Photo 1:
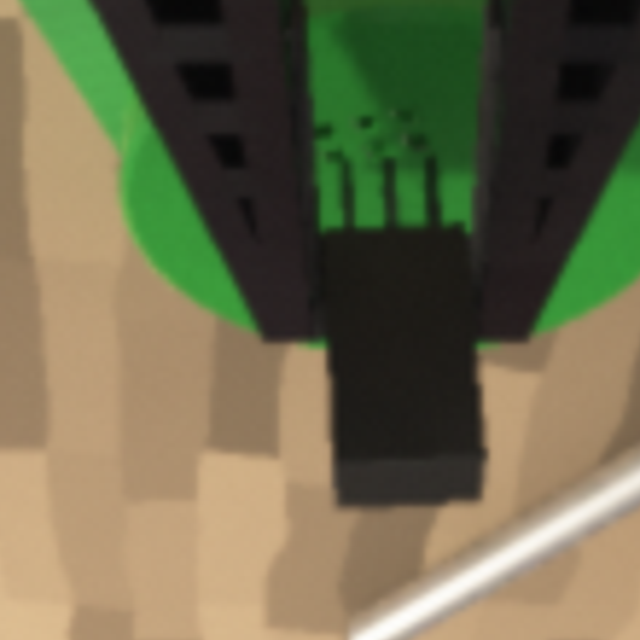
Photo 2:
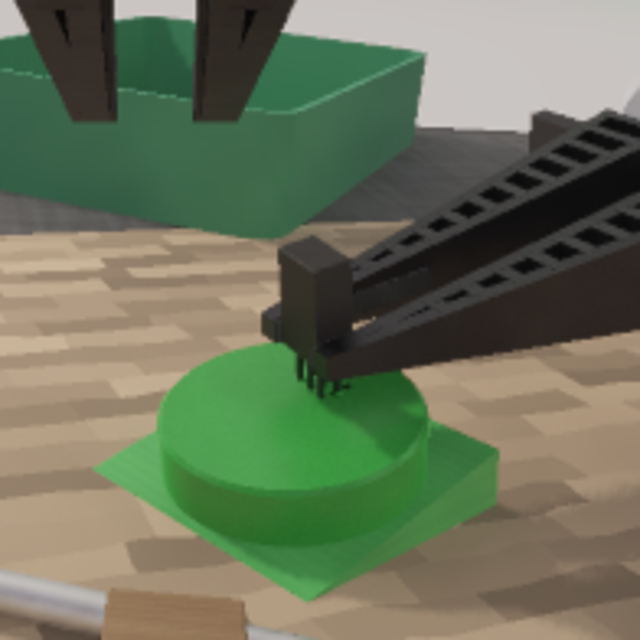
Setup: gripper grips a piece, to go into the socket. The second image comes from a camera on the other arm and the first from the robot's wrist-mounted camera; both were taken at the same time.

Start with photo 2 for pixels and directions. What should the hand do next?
Swing the piece's tail end 3 degrees away from the camera, pivoting on its tip. Roll it 14 degrees counterclockwise, as seen from its tail end. Move the piece 1.7 mm right and 2.8 mm away from the camera. Then guide it straight in.
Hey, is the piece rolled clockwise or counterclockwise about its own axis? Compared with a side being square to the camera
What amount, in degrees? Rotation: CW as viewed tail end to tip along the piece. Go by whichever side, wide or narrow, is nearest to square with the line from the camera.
Can't tell exactly from this view: probably between 19 degrees counterclockwise and 53 degrees counterclockwise. A closer look or another angle would help.
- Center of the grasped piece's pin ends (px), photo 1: (388, 173)
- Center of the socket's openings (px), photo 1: (370, 137)
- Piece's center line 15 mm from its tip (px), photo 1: (398, 325)
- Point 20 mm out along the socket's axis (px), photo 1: (373, 340)
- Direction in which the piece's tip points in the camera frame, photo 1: [-0.06, -0.92, 0.38]
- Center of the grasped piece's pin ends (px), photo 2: (318, 385)
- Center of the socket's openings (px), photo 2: (327, 383)
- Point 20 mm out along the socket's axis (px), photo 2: (324, 293)
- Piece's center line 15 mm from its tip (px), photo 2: (316, 319)
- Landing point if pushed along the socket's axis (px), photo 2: (318, 391)
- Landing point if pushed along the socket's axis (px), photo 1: (387, 159)
